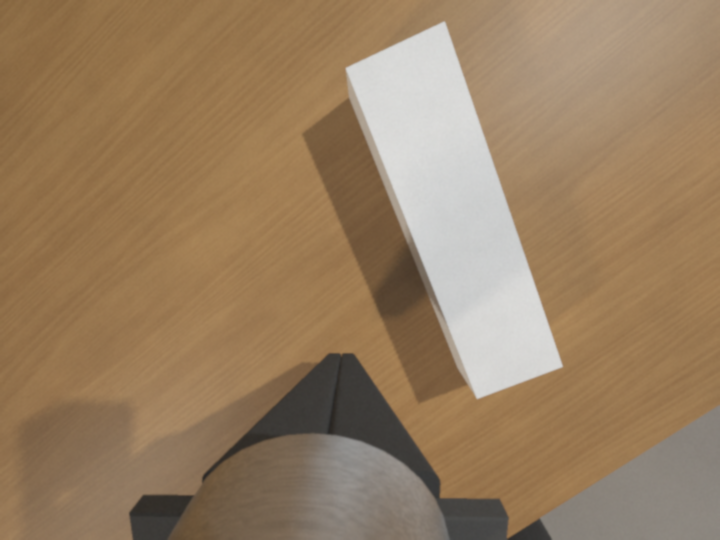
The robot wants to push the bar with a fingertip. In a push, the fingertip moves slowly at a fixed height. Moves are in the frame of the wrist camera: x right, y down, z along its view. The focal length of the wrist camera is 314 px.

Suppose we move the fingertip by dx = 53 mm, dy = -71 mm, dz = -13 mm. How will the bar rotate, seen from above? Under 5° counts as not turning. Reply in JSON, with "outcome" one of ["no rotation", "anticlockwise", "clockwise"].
{"outcome": "no rotation"}
